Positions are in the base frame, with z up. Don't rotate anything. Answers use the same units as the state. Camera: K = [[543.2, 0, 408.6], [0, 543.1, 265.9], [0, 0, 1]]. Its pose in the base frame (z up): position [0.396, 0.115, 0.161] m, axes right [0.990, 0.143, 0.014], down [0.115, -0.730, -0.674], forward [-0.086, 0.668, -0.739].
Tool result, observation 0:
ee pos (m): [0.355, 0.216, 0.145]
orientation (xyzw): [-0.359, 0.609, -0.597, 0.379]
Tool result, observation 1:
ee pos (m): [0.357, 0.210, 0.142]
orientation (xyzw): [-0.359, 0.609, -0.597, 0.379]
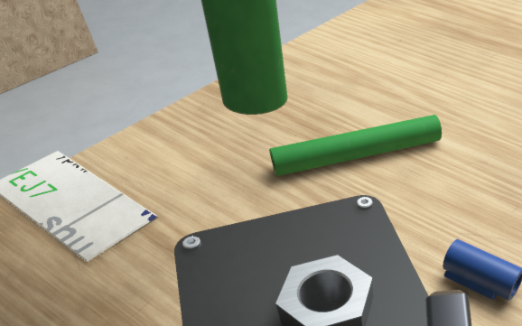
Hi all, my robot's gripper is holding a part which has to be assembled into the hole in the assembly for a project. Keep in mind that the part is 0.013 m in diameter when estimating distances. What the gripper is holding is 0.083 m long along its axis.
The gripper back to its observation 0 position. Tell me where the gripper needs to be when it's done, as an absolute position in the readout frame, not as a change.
[0.355, 0.216, 0.145]
